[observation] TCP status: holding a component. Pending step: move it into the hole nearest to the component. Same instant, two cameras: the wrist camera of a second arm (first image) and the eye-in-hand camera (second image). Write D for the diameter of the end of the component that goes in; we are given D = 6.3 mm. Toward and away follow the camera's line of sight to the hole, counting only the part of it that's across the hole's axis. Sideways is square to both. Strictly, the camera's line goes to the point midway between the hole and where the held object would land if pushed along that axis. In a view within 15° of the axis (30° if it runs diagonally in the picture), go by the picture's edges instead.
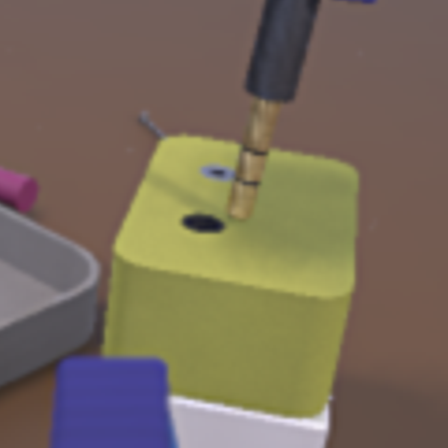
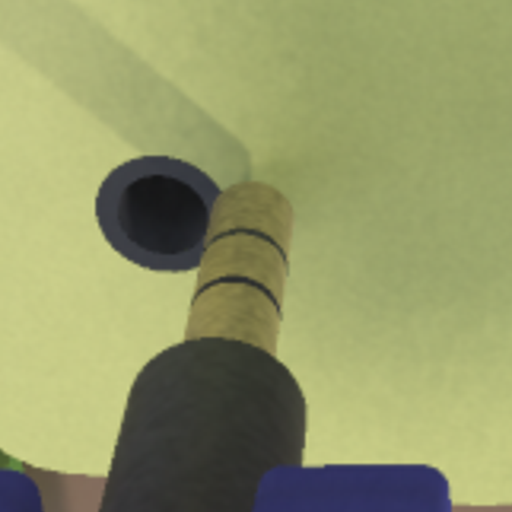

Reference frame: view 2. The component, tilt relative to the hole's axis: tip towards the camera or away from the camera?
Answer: away
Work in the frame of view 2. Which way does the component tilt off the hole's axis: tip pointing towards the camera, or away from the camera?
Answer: away
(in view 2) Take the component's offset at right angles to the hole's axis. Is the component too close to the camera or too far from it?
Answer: Too close
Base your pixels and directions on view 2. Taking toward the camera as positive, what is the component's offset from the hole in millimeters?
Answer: 4.4 mm
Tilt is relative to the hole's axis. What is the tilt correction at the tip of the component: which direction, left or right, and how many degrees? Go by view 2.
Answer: Right, 3°
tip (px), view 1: x=237, y=216
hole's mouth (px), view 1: x=203, y=223
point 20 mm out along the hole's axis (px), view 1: x=215, y=143
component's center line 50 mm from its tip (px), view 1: x=291, y=5
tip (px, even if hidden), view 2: x=253, y=213
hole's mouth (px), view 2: x=163, y=214
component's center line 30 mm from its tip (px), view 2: x=217, y=415
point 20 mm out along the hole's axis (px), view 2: x=108, y=353
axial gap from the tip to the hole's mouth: 2.4 mm
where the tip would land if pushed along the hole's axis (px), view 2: x=258, y=198
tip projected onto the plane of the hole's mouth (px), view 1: x=236, y=225
